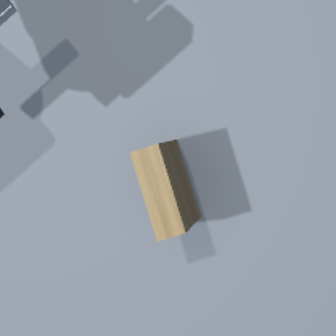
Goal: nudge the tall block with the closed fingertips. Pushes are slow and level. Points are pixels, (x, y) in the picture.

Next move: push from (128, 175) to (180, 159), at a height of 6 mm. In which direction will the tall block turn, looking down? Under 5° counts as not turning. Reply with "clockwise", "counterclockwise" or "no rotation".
clockwise
